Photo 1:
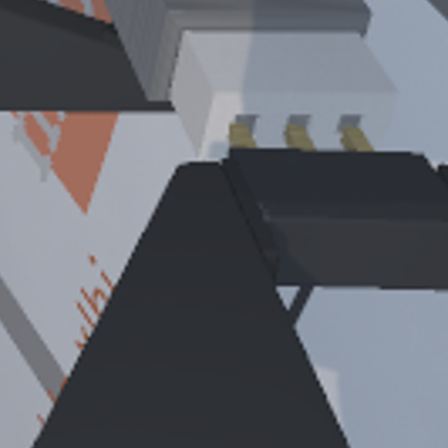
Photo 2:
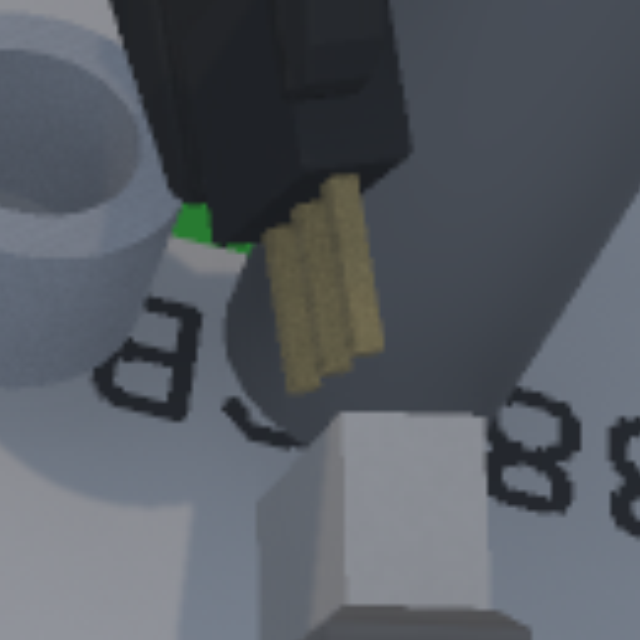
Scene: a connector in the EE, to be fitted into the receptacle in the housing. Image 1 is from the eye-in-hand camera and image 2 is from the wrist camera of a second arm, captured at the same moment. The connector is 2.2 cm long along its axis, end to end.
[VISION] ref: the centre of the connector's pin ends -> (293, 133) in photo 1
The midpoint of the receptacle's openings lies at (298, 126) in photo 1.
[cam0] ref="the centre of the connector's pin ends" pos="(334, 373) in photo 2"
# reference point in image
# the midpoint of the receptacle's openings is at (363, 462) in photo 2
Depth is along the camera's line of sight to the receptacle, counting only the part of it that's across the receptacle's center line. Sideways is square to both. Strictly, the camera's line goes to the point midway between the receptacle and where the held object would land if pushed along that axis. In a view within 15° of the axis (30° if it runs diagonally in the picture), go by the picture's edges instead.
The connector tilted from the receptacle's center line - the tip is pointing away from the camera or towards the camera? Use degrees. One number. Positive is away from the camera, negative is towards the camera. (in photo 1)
+12.6
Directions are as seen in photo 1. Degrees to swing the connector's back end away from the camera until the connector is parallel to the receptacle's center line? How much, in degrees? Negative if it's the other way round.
+12.6
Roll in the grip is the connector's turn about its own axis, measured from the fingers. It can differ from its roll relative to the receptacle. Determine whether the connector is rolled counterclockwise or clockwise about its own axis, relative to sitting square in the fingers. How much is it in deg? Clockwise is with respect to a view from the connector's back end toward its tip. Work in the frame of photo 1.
0.0°
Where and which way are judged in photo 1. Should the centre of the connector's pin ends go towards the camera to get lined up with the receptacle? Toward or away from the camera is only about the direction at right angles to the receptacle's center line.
No
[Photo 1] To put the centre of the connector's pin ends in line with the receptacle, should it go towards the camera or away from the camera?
Away
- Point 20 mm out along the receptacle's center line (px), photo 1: (377, 265)
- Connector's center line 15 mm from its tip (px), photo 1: (336, 211)
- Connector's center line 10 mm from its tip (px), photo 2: (306, 197)
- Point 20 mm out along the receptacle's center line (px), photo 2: (355, 128)
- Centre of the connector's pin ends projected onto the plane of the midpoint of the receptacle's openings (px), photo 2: (335, 447)
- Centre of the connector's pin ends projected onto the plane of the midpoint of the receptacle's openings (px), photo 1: (278, 106)
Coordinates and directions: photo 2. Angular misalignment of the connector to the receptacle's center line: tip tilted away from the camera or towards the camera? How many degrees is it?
10.3° away
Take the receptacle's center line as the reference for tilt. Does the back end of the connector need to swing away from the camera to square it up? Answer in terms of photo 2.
Yes
